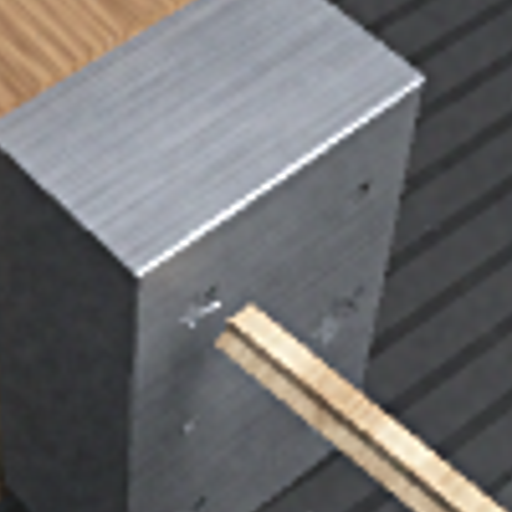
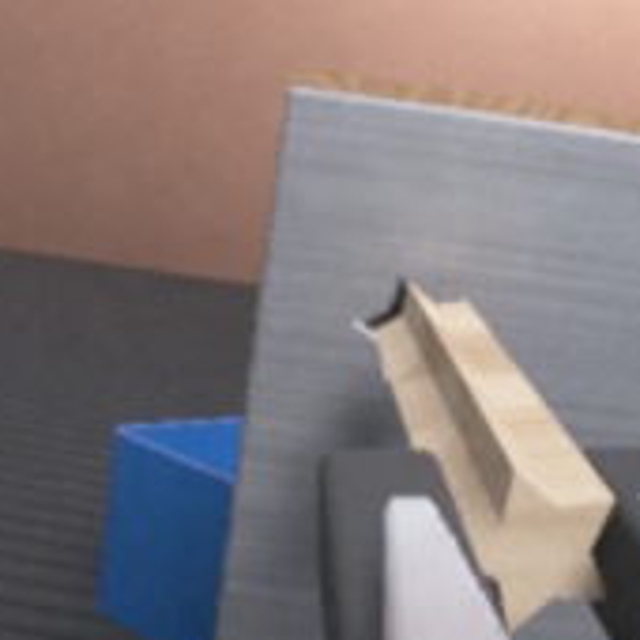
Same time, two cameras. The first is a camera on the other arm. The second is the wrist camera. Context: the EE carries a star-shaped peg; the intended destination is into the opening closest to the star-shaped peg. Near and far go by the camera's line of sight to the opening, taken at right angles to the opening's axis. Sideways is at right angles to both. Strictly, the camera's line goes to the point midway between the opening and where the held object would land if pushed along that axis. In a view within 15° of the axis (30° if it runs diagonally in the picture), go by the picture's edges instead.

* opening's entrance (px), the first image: (200, 306)
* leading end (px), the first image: (234, 325)
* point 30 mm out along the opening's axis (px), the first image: (313, 410)
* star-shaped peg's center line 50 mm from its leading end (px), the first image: (442, 497)
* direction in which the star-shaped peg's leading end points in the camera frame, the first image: [-0.69, -0.56, 0.47]
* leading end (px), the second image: (424, 331)
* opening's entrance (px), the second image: (409, 330)
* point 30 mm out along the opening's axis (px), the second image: (418, 384)
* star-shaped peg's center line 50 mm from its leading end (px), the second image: (495, 467)
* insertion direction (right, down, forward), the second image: [0.06, -0.12, 0.99]
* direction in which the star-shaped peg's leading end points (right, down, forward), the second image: [0.00, -0.14, 0.99]
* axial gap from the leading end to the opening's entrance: 7.9 mm
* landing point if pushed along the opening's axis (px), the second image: (421, 319)
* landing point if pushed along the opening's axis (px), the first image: (205, 299)

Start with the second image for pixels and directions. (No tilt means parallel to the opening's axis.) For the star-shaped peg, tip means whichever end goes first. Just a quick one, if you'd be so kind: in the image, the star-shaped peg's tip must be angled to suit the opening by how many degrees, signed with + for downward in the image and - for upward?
+1.5°

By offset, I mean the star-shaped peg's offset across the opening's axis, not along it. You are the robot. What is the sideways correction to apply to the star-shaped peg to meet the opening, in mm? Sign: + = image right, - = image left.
-1.3 mm

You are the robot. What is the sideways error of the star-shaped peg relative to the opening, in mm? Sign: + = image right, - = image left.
+1.3 mm

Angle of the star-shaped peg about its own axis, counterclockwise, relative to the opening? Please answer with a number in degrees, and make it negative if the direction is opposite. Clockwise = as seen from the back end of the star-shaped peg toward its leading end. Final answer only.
7.5

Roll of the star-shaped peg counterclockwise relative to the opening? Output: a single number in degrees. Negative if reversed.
7.5

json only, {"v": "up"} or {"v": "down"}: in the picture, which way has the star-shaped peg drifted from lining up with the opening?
{"v": "up"}

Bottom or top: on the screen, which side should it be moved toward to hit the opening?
bottom

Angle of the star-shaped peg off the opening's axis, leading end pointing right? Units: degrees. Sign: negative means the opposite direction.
-3.6

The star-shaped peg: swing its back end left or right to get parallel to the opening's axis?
left
